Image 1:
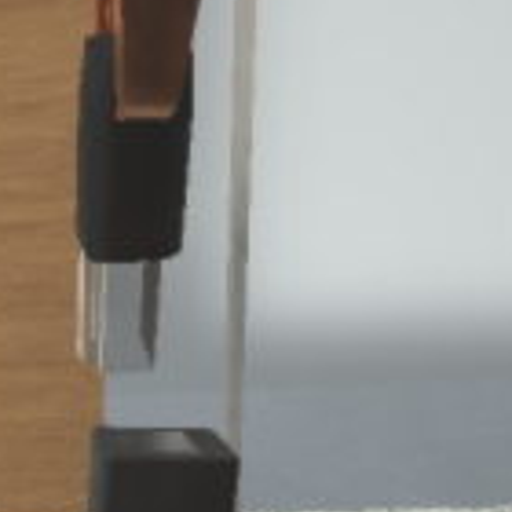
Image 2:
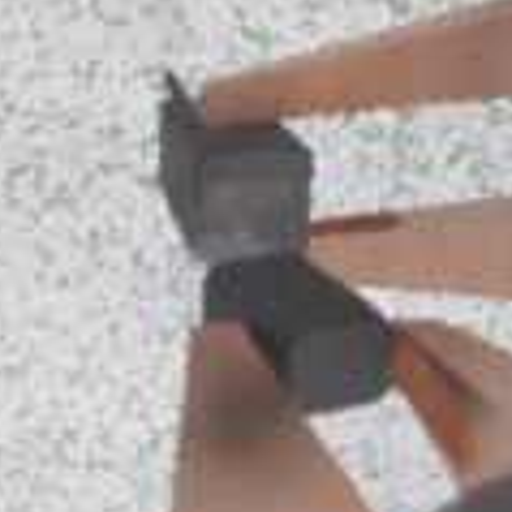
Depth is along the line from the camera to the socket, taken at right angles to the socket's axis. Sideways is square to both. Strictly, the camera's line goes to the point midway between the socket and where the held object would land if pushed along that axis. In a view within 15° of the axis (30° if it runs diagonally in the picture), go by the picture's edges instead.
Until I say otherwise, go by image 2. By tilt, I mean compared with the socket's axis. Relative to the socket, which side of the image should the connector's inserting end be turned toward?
Right

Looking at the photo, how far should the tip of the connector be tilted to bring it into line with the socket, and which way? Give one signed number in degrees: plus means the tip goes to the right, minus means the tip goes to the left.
12°

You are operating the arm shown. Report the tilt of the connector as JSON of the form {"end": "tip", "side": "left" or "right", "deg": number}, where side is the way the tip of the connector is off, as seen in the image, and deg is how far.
{"end": "tip", "side": "left", "deg": 12}

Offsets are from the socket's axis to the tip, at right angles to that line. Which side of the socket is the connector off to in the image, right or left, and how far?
Left, 9.5 mm

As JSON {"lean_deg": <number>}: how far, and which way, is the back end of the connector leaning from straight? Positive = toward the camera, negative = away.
{"lean_deg": -12}
